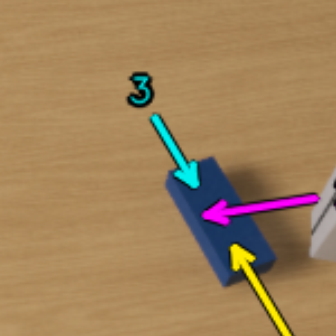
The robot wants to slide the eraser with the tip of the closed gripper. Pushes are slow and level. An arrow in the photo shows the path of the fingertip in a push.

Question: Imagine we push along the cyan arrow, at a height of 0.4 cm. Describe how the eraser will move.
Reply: It slides along with almost no turn.
